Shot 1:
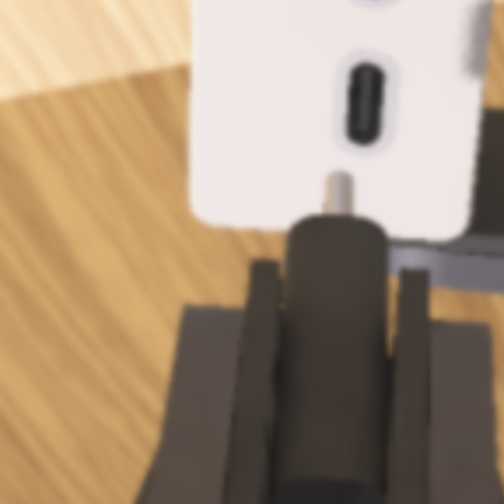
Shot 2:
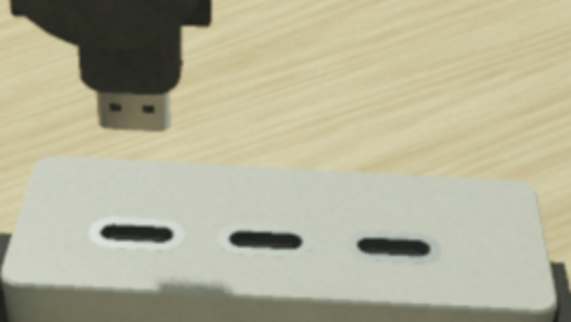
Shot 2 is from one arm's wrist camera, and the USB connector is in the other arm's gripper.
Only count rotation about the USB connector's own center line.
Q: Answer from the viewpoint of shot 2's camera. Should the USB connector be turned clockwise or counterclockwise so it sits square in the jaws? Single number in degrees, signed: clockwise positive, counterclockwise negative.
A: 0.0
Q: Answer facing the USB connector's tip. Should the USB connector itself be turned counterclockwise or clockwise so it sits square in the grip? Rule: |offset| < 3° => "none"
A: none
